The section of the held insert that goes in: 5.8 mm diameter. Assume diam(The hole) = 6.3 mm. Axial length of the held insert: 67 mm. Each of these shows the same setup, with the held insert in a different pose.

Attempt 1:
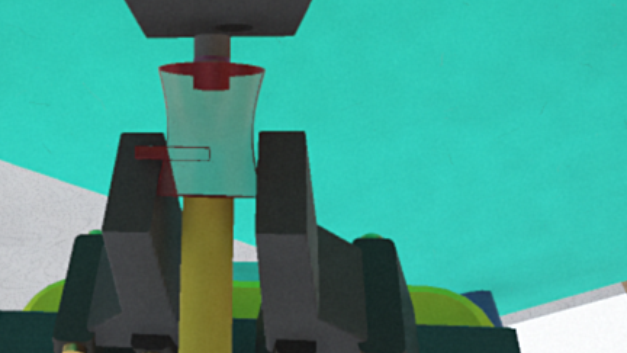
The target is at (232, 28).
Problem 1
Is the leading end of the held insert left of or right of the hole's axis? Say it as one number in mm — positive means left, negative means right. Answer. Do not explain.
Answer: 3.2
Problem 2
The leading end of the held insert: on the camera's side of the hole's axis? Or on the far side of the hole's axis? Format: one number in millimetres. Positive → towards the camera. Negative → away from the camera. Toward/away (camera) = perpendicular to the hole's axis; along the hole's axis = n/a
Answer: 1.6
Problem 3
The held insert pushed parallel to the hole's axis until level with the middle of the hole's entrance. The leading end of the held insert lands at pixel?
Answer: (212, 26)

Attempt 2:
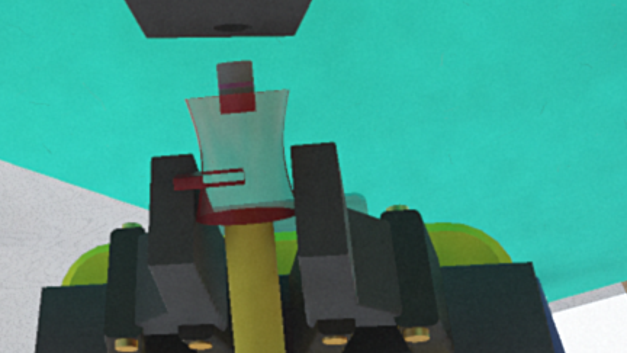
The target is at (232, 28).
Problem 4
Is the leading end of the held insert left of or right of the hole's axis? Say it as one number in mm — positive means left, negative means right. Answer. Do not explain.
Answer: -0.2
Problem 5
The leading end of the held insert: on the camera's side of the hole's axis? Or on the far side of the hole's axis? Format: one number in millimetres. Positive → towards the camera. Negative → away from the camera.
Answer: -1.4
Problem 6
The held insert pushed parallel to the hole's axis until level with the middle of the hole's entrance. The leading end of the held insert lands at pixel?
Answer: (233, 29)

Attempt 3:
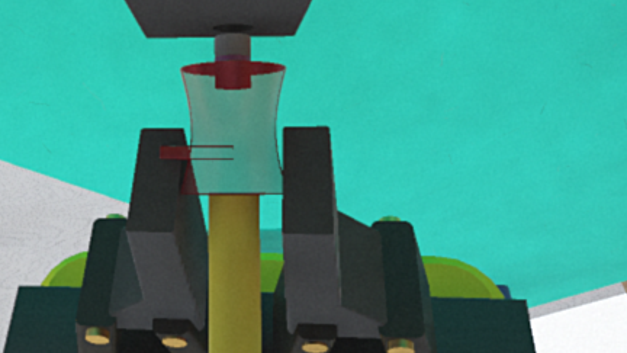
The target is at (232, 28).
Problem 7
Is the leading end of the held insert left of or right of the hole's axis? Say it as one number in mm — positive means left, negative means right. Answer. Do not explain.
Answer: 0.0
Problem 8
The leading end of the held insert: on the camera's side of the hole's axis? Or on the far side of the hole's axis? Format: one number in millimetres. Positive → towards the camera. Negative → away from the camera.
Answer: 0.0
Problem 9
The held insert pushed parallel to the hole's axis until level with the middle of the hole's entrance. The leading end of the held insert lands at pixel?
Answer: (232, 28)

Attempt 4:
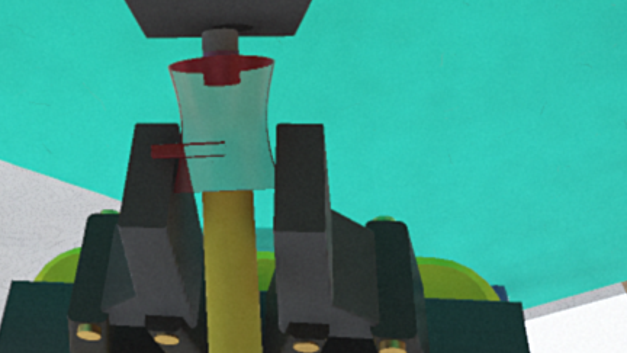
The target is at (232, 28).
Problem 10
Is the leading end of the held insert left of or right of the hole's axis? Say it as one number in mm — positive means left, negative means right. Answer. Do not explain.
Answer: 2.0
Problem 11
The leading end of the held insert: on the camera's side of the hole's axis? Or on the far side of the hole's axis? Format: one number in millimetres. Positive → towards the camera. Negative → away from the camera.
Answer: 1.0
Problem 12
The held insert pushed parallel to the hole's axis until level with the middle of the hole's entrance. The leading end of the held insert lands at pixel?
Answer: (219, 27)

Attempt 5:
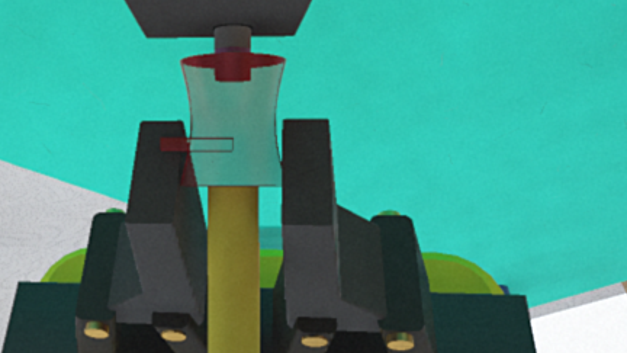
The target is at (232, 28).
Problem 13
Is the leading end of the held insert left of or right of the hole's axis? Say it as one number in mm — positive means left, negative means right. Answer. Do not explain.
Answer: 0.0
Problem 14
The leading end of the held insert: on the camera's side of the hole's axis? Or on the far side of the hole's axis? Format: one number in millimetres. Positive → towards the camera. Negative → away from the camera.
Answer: 0.0
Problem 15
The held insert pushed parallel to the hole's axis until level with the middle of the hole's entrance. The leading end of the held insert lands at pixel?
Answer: (232, 28)

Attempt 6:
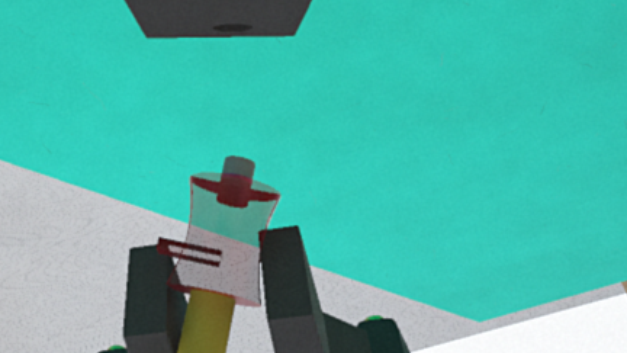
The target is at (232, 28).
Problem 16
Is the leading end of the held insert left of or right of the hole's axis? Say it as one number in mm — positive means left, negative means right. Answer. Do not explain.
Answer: -1.2
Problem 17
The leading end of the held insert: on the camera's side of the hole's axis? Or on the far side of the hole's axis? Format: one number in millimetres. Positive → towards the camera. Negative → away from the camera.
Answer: -19.4
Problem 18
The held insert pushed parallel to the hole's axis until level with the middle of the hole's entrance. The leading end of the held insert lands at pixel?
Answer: (239, 49)

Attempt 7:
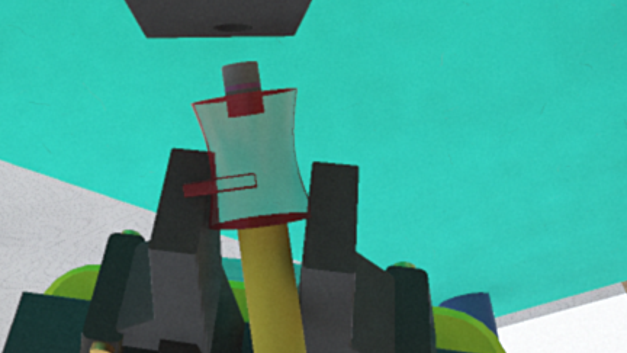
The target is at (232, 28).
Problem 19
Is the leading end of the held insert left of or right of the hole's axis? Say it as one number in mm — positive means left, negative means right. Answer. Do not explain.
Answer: -1.1
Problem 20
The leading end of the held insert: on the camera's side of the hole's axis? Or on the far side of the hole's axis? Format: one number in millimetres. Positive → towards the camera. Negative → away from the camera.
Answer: 0.6
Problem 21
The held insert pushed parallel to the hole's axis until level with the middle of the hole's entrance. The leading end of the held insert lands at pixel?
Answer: (239, 27)

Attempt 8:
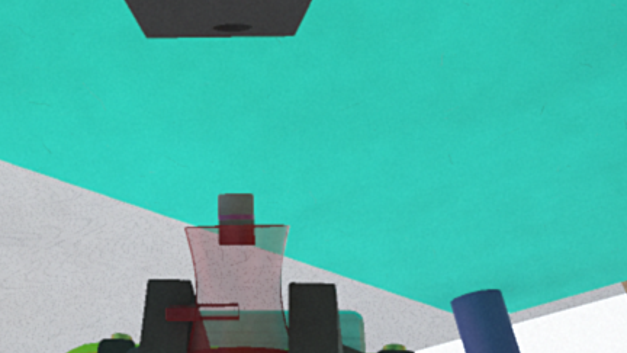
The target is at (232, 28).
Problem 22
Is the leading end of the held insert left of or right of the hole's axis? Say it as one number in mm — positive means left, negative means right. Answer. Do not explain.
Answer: -0.3
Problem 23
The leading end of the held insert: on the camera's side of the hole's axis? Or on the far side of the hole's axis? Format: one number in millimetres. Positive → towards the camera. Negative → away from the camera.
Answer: -3.1
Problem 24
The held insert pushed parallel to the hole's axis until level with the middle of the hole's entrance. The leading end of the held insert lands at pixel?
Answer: (234, 31)
